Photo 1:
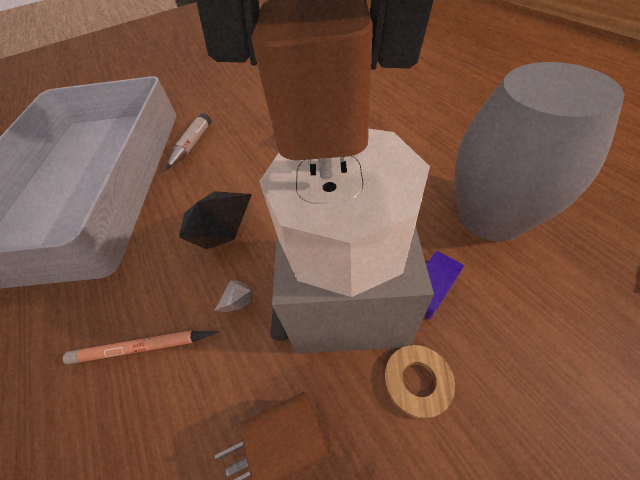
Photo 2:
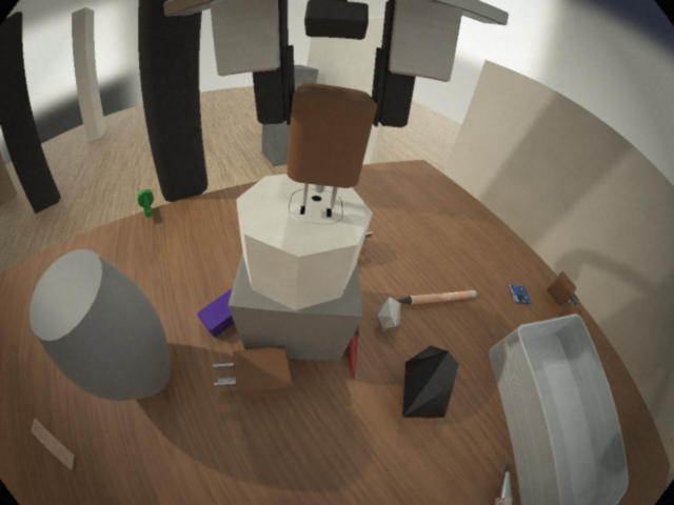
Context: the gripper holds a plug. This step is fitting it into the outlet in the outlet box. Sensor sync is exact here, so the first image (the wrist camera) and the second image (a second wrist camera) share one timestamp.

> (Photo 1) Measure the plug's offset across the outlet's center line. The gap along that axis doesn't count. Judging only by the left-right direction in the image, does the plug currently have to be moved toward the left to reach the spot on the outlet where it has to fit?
No
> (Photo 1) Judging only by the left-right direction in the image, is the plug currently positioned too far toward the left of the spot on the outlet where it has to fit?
Yes
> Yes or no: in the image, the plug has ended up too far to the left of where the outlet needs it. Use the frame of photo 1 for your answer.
Yes
